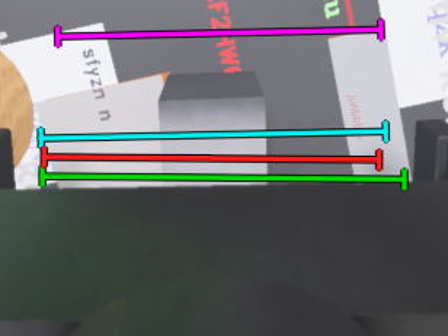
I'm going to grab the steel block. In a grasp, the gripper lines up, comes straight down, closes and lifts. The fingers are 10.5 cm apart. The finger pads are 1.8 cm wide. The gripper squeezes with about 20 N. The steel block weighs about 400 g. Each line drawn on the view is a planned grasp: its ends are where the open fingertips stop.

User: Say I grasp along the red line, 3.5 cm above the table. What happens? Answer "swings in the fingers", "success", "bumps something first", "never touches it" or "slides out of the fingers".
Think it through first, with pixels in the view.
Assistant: Open fingertips: (44, 157) and (379, 159)
Way in: clear.
The fingers overlap it by 0.6 cm from their tips.
Width at the pads: 3.1 cm
Once gripped, the pads press on it head-on.
Weight: about 400 g
Center of mass: (213, 140), 0.1 cm horizontally from the middle of where it's gripped
The pads can hold that.
Answer: success
